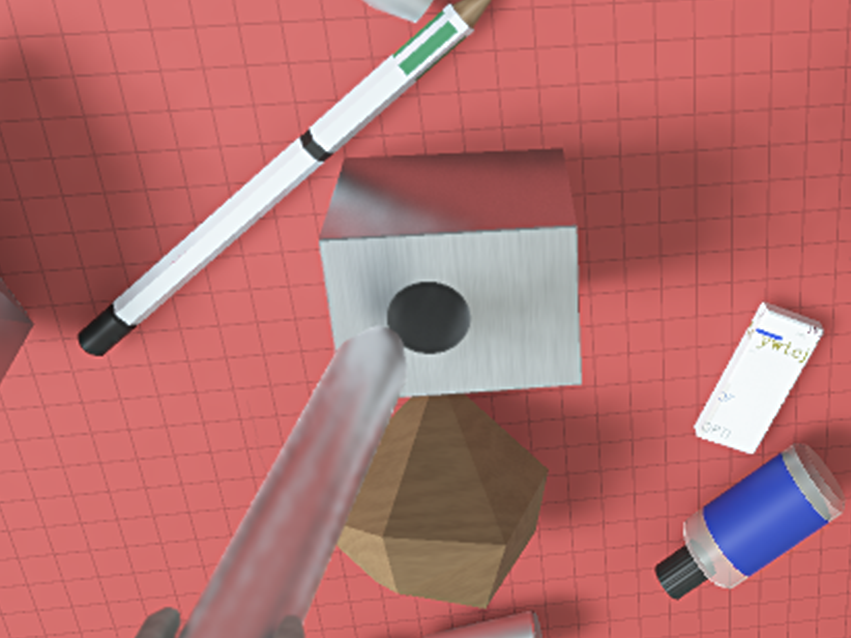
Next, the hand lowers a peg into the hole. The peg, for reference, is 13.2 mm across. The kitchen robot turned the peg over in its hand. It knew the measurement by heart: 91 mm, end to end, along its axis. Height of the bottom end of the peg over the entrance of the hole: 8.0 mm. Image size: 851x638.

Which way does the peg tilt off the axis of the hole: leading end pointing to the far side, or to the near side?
Near side
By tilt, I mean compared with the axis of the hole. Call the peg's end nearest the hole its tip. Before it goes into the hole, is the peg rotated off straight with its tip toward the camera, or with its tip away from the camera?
It's rotated with its tip toward the camera.
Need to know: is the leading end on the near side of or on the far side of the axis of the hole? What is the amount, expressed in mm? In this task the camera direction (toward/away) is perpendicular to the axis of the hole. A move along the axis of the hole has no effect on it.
2.5 mm to the far side
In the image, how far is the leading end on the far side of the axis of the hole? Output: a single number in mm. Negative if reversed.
2.5
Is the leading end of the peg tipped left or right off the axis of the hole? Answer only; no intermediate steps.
Right
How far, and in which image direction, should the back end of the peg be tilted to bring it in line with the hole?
9.0° to the right
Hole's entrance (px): (428, 318)
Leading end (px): (381, 345)
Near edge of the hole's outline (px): (434, 281)
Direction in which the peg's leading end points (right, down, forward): [0.03, -0.45, 0.89]
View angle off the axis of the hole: 28.3°
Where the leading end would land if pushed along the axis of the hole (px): (384, 324)
